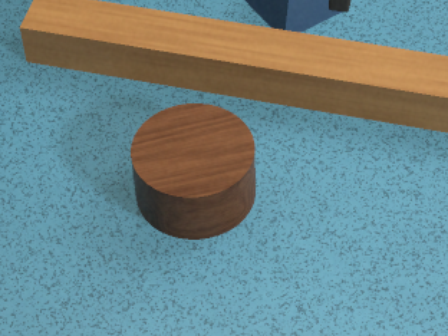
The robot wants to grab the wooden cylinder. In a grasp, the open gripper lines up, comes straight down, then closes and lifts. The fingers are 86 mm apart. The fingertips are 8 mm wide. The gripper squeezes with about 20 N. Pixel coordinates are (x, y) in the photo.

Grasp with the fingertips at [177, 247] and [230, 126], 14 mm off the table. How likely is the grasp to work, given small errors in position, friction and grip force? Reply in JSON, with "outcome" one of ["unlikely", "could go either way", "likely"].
{"outcome": "likely"}
